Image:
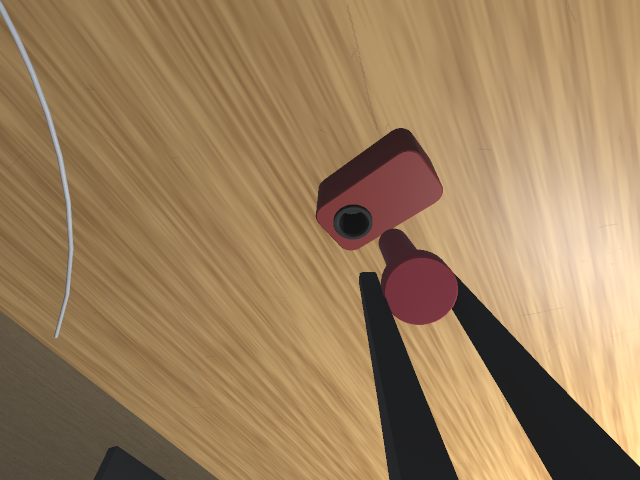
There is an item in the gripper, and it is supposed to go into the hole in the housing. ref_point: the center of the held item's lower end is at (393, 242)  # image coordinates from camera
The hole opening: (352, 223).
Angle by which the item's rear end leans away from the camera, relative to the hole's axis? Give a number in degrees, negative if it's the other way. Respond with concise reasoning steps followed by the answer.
Tip at (393, 242)
50 mm back along its center line: (410, 273)
If it were straight, that would be at (406, 314)
The difference has a component of 34.0 px closer to the camera
At about 1.89 px/mm, that's 34.0 / 1.89 = 18.0 mm
Its rear end leans asin(18.0 / 50) = 21° that way, so its tip points farther from the camera
=> -21
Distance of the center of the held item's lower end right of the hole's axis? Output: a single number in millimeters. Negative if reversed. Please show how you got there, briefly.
Tip at (393, 242), hole at (352, 223)
Gap along the axis ≈ 12.9 mm
Pushed straight in, it lands at (390, 228)
Its miss has a component of 37.0 px right
Scale that way ≈ 1.91 px/mm
Offset = 37.0 / 1.91 = 19.4 mm
=> 19.4
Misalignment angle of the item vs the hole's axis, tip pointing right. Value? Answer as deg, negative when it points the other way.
-3
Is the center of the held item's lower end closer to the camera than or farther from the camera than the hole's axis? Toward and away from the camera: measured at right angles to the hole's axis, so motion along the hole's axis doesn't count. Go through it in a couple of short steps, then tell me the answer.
Tip at (393, 242), hole at (352, 223)
Gap along the axis ≈ 12.9 mm
Pushed straight in, it lands at (390, 228)
Its miss has a component of 9.5 px farther from the camera
Scale that way ≈ 1.58 px/mm
Offset = 9.5 / 1.58 = 6.0 mm
=> farther
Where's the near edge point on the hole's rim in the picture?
(351, 211)
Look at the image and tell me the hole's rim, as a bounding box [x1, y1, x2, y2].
[338, 211, 367, 235]
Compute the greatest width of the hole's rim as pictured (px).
29
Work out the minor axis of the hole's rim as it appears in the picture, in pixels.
24
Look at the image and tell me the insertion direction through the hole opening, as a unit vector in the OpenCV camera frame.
[0.07, -0.57, 0.82]
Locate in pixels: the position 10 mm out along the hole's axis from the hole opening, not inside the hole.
(353, 234)
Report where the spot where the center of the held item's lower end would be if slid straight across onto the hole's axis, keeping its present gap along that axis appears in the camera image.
(353, 237)
